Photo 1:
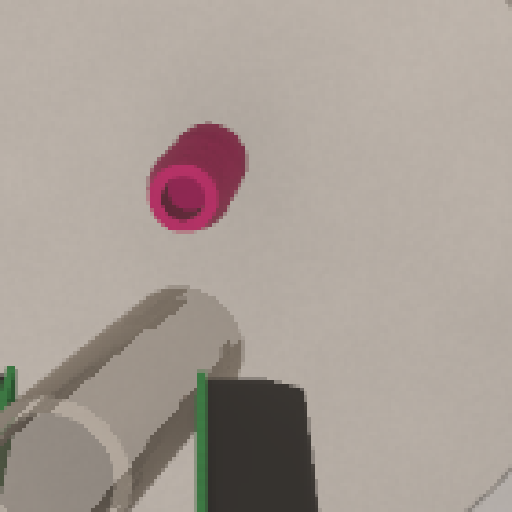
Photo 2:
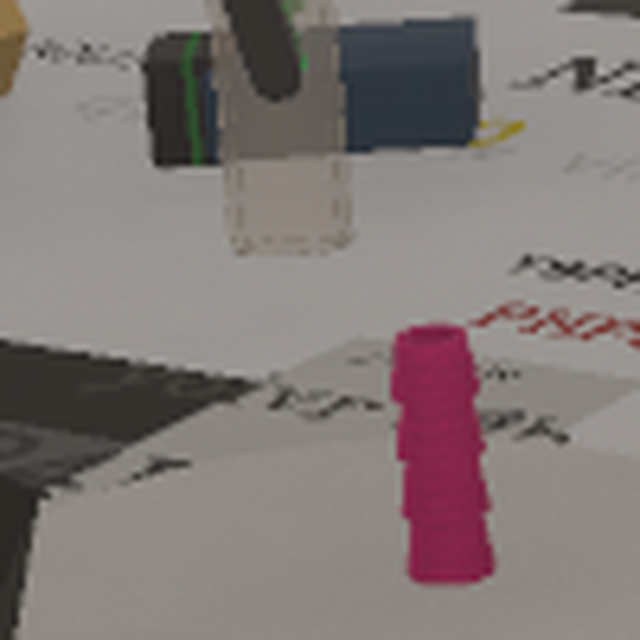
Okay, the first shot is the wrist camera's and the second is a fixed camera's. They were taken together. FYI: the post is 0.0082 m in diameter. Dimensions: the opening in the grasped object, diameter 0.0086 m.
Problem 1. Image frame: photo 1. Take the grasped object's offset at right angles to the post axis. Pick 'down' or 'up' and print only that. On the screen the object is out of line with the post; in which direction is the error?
down

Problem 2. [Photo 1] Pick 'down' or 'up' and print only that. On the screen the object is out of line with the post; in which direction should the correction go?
up

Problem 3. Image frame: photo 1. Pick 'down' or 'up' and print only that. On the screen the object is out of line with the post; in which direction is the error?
down

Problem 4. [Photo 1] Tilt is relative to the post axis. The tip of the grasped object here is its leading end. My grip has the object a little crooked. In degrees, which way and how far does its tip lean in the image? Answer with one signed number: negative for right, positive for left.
-8°

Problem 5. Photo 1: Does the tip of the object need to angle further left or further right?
Further left

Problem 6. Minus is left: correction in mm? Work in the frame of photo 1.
-1 mm

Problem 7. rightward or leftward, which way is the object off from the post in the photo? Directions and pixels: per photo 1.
rightward

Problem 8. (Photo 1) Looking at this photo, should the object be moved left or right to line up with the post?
It should be moved left.
